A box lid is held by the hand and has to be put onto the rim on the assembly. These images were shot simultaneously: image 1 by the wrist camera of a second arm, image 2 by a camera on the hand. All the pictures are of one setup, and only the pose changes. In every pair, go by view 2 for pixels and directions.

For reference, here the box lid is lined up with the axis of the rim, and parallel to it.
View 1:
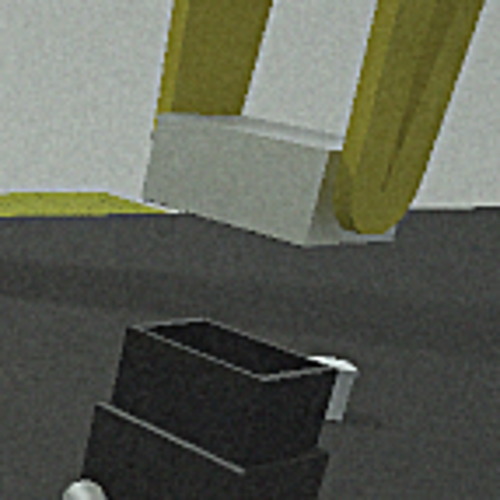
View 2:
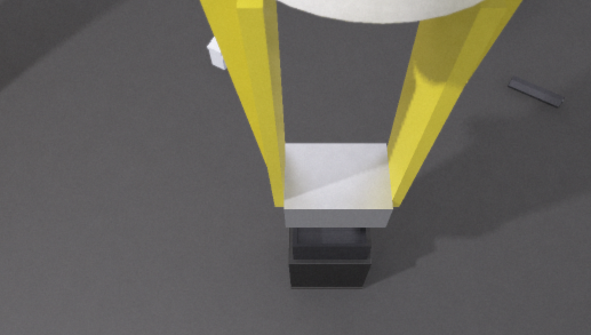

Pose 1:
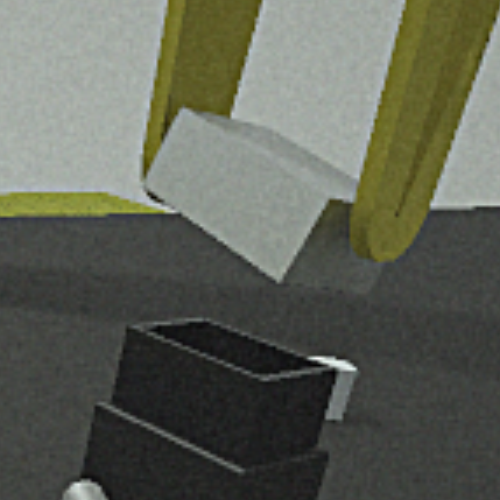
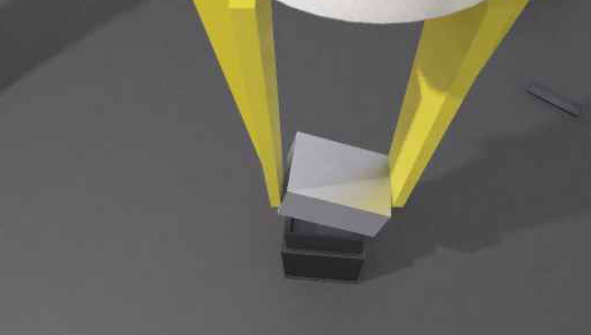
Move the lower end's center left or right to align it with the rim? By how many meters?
Left, 0.0005 m

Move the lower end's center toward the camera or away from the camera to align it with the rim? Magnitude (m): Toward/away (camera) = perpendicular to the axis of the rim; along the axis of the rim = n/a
Away, 0.0026 m

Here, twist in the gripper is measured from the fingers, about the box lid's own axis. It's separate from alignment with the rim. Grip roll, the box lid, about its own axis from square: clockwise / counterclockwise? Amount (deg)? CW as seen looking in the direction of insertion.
Clockwise, 7.1°

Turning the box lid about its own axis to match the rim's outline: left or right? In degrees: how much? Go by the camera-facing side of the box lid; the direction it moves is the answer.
Right, 2.6°

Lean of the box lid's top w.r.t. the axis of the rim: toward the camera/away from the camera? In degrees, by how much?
Away, 7.3°
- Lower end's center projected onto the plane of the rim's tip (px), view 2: x=326, y=218

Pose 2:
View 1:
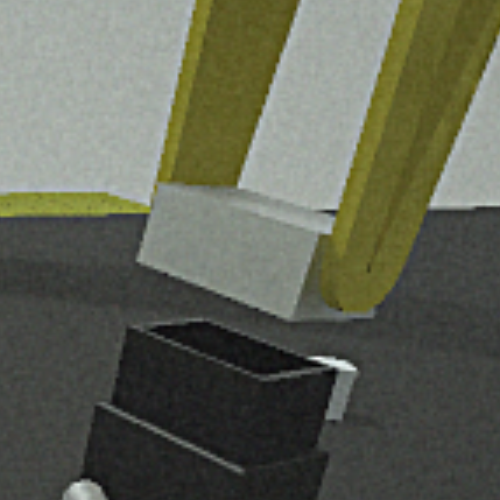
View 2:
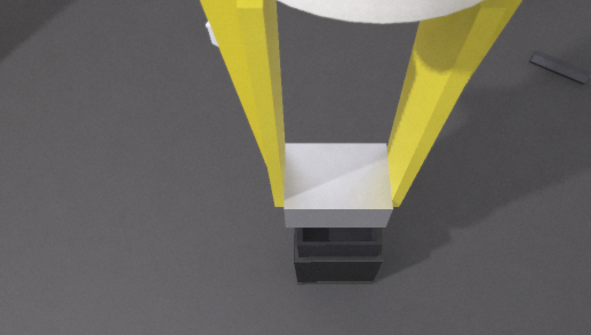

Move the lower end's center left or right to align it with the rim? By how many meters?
Right, 0.0026 m

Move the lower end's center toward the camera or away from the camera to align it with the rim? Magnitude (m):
Toward, 0.0049 m

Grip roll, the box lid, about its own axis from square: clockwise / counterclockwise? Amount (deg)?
0.0°

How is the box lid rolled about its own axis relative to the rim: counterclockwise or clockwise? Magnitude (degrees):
0.0°

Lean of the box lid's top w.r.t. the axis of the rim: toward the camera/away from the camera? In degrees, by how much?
Away, 3.4°
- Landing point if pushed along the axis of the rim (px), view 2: x=333, y=205
